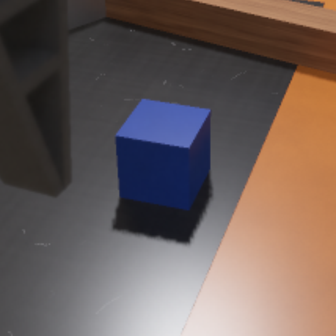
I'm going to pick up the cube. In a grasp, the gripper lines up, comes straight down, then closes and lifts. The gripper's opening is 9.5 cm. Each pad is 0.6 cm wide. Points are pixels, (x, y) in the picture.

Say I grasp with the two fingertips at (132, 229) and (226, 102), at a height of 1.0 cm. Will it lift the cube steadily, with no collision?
Yes.
